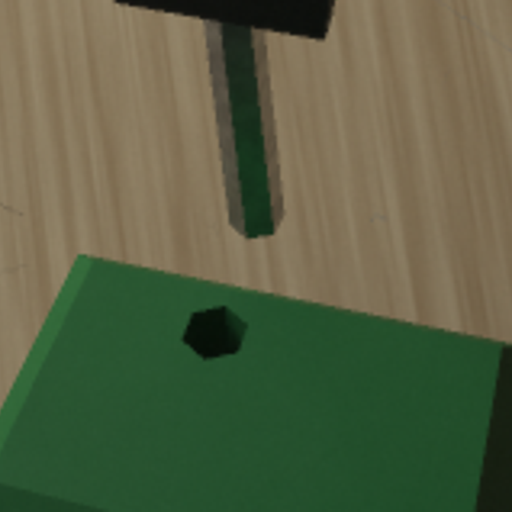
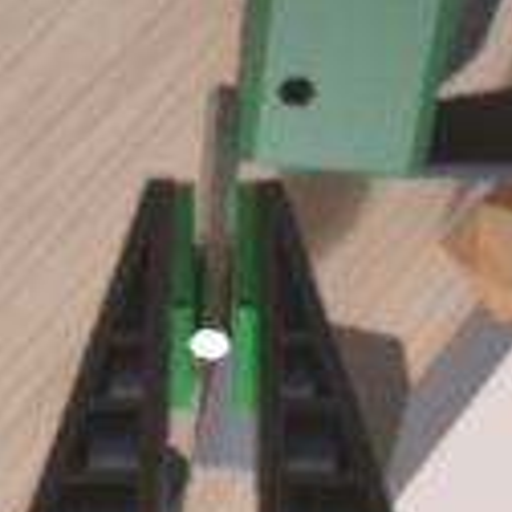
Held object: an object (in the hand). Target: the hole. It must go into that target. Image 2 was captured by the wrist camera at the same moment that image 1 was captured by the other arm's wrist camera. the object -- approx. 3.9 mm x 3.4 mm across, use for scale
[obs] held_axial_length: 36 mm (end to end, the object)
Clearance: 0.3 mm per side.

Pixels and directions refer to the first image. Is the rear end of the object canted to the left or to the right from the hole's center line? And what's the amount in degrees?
left, 3°
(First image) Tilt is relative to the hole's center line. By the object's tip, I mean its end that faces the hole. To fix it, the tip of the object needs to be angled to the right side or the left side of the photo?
It needs to be angled to the left side.
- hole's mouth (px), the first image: (215, 332)
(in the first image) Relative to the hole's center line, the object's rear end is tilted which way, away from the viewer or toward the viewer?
away
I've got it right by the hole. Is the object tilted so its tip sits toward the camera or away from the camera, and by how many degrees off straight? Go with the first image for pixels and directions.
Tip toward the camera, 3°
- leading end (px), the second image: (224, 94)
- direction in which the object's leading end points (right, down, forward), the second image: [0.04, -0.72, 0.69]
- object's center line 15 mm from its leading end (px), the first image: (236, 48)
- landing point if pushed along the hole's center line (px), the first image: (258, 245)
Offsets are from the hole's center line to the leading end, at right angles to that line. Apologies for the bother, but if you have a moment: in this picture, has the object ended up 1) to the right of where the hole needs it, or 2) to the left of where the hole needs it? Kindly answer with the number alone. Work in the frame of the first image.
1
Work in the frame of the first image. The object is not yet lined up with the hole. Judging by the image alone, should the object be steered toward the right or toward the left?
Toward the left
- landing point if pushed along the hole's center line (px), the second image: (224, 81)
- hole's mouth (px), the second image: (296, 92)
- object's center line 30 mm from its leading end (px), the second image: (212, 297)
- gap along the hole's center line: 2.2 mm
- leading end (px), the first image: (257, 222)
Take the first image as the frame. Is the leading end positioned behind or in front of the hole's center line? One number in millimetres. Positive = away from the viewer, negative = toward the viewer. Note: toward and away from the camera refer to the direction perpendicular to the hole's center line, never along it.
7.2
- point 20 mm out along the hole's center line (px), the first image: (201, 100)
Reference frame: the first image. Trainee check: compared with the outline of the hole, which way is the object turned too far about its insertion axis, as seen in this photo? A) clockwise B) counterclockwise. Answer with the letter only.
A
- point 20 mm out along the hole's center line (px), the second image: (301, 210)
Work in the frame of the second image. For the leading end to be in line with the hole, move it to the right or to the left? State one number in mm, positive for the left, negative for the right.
-7.8
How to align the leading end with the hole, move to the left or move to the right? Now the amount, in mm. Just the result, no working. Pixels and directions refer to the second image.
right, 7.8 mm
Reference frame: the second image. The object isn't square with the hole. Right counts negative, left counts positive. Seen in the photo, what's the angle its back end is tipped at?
2°
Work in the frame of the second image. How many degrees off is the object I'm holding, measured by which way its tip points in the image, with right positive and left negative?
2°
